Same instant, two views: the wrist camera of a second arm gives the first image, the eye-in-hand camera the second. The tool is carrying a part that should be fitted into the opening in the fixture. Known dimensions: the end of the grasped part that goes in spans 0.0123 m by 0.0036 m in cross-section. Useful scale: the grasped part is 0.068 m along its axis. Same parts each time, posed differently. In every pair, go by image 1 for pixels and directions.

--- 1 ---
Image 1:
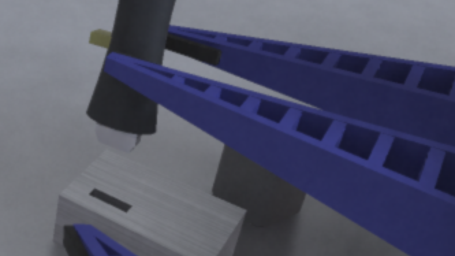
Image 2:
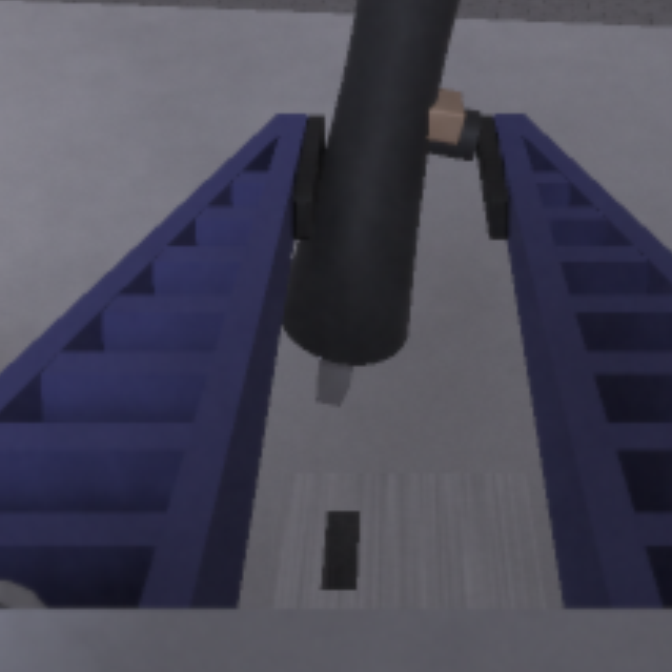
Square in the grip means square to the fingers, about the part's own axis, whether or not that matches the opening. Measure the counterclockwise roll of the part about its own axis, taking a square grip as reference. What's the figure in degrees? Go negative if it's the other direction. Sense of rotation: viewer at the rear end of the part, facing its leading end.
0.3
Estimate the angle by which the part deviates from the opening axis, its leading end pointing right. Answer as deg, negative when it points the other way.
-1.6
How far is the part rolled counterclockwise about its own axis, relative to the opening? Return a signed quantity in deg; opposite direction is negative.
0.0
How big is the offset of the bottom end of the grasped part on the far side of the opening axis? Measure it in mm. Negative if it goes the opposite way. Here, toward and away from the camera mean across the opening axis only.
-1

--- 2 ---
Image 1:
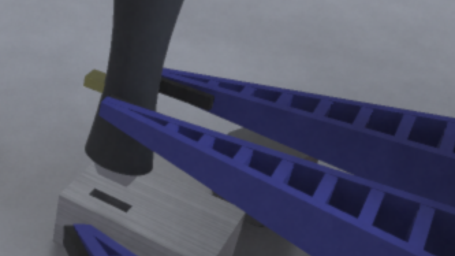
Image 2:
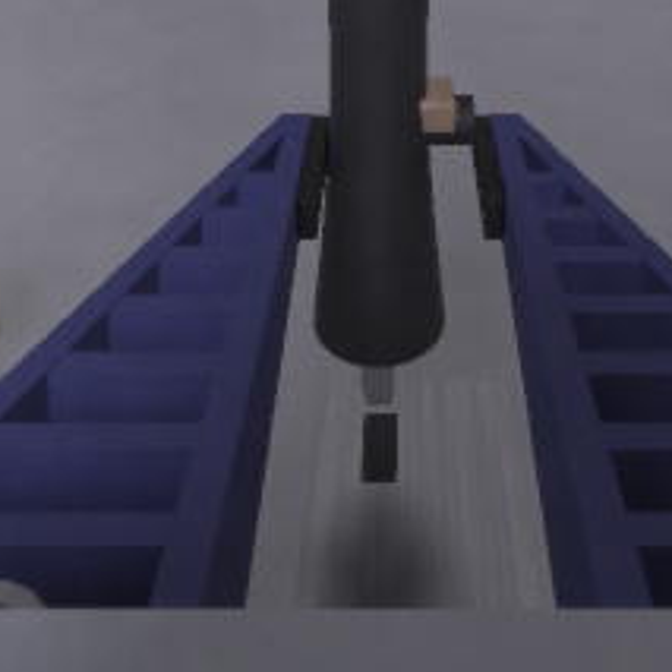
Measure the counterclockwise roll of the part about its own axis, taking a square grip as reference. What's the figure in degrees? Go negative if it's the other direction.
0.0
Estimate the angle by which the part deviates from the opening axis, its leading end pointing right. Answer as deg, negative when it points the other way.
0.0
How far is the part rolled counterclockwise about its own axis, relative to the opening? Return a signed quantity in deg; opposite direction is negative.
0.0
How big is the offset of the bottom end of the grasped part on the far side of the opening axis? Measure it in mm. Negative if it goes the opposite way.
0

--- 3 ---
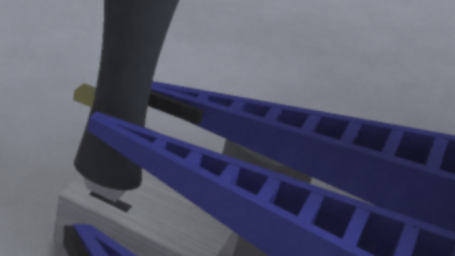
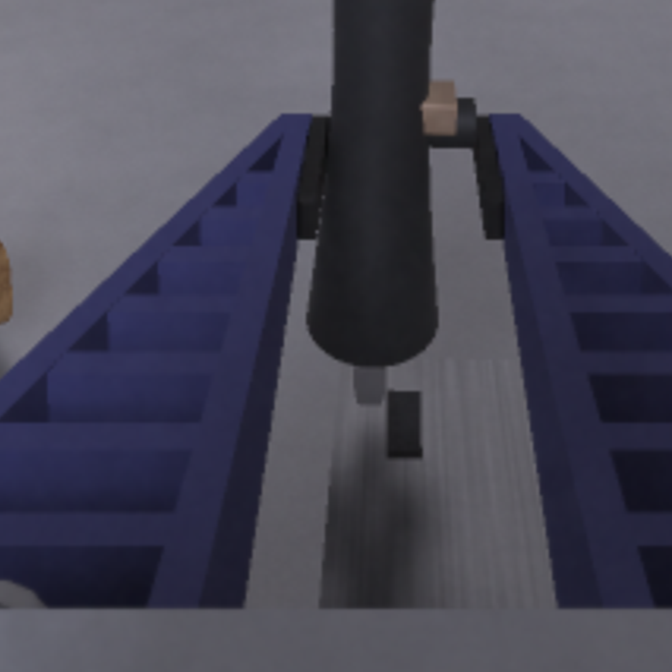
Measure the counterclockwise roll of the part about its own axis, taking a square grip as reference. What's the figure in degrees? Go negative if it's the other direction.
0.0
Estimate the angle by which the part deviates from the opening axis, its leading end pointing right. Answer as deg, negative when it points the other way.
-0.6
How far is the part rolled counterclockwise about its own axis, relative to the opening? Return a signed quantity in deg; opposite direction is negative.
0.0
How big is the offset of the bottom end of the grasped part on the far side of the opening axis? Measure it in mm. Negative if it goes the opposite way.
-3

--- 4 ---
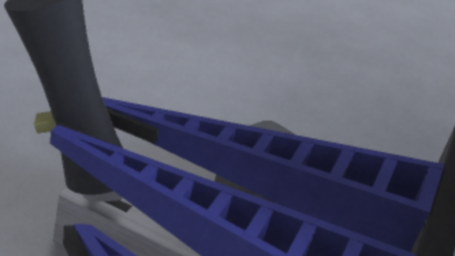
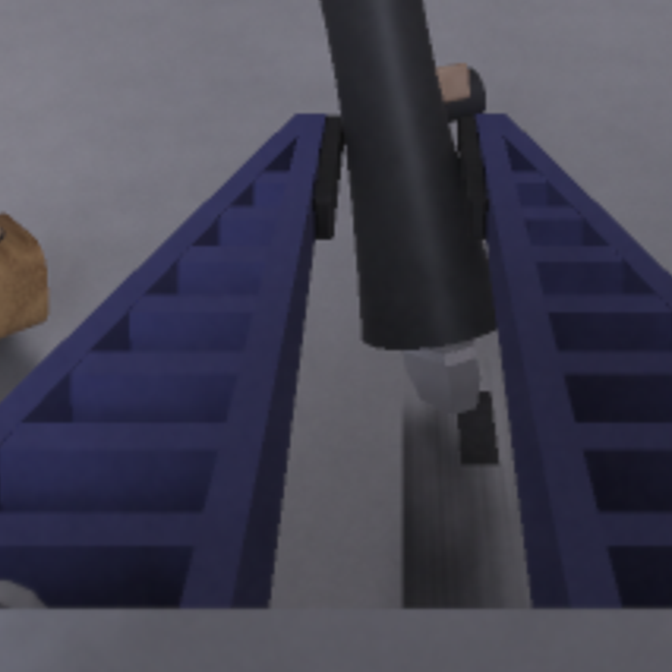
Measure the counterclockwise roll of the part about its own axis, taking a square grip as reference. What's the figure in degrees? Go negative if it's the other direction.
21.9
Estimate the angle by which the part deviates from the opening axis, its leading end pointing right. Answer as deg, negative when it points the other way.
21.2
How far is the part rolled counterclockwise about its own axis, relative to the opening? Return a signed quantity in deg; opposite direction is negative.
23.7
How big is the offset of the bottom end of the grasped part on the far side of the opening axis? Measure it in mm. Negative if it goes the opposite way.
-3

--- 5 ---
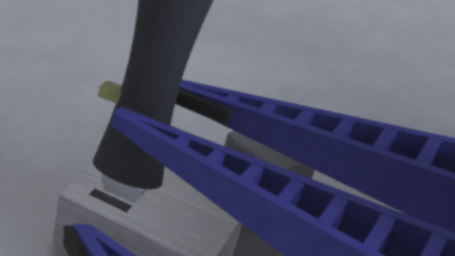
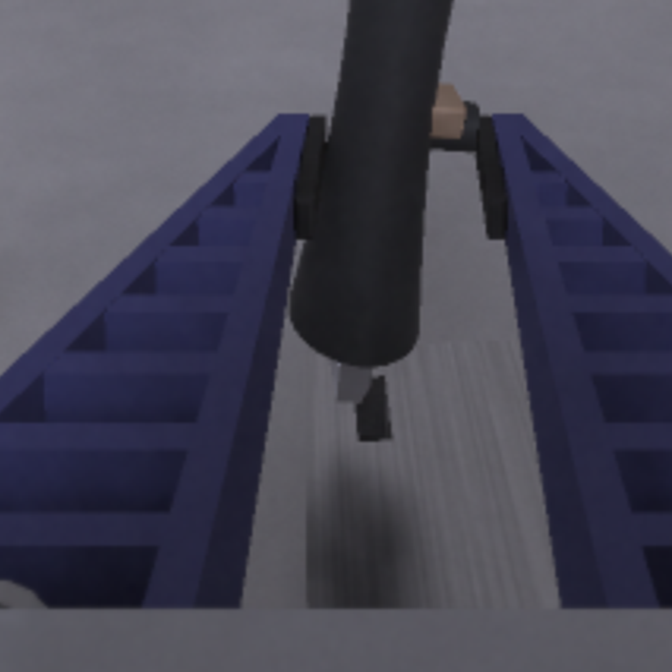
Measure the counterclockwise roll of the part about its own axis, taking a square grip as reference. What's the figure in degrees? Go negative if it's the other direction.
8.9
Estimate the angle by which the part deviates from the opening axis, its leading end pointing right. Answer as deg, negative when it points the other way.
-3.7
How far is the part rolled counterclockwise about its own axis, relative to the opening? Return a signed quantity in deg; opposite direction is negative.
4.2
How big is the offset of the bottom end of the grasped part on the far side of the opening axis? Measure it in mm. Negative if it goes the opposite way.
-5

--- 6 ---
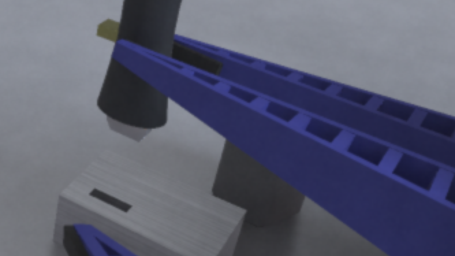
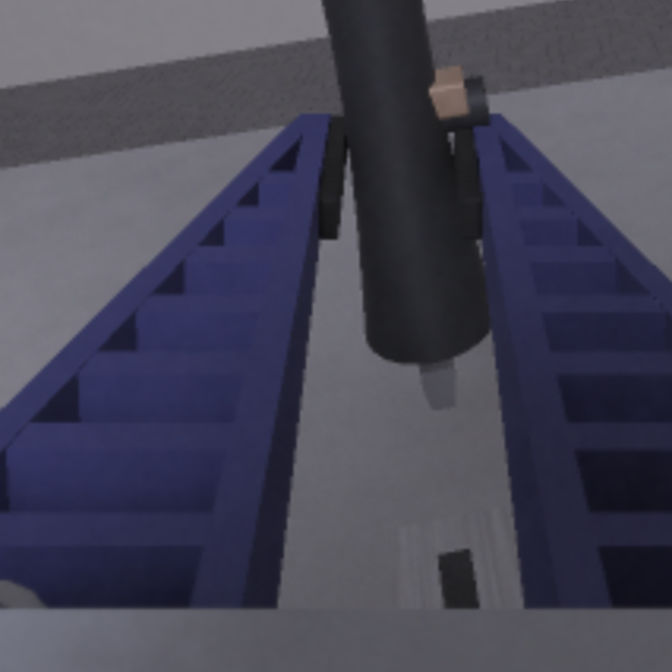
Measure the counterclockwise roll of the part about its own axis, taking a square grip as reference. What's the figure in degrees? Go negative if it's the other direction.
-0.5
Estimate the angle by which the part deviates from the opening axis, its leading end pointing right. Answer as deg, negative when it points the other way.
0.0
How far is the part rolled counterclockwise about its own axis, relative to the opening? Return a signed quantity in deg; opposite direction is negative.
-3.1
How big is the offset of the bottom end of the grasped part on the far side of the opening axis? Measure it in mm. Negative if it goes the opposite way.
2
